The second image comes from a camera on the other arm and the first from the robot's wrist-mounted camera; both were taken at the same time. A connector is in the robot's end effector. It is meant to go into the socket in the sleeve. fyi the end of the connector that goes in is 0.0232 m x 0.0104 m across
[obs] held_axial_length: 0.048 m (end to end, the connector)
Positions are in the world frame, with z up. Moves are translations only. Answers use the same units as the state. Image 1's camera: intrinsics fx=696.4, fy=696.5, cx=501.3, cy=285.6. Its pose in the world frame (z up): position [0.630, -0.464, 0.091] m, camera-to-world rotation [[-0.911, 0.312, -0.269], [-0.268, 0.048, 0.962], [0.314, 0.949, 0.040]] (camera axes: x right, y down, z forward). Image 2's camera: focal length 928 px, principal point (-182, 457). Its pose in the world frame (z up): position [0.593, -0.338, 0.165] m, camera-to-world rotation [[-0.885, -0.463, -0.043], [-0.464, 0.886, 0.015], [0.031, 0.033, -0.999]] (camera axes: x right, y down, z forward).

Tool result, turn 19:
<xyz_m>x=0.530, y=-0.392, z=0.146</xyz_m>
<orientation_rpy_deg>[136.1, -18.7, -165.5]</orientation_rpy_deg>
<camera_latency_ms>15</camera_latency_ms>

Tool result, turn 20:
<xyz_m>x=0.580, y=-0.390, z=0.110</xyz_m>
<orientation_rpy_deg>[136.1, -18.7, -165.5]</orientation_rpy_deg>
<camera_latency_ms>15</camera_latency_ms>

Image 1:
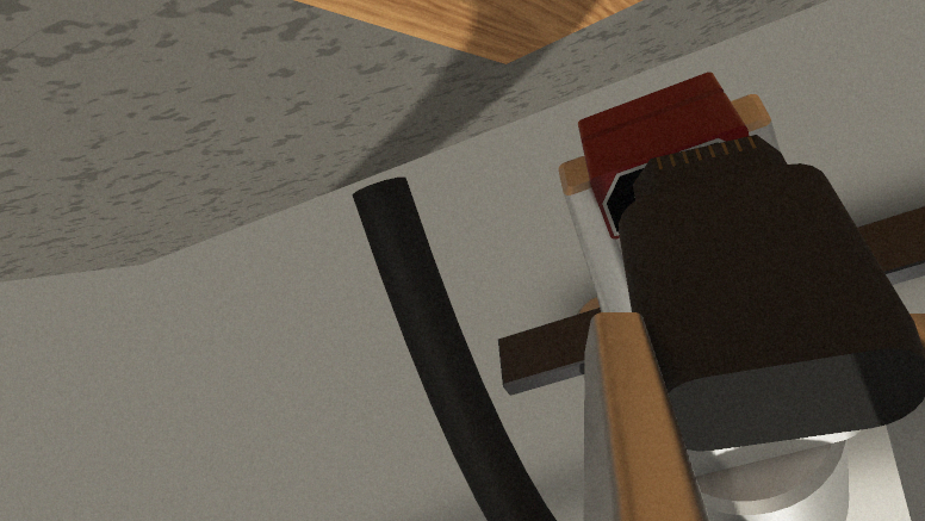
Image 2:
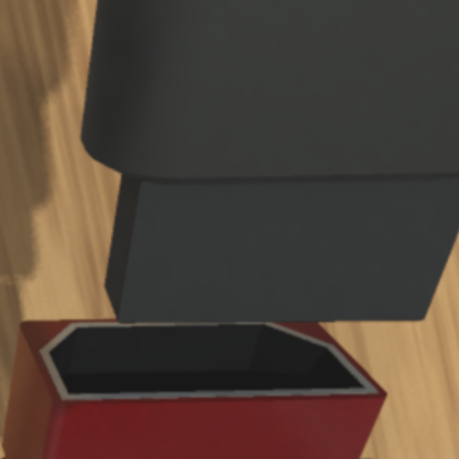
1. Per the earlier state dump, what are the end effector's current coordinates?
x=0.580, y=-0.390, z=0.110
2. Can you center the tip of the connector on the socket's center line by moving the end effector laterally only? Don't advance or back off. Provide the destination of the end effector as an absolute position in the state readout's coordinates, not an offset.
x=0.583, y=-0.386, z=0.113
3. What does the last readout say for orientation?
[136.1, -18.7, -165.5]
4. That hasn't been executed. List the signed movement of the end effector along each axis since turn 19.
x=0.050, y=0.002, z=-0.036
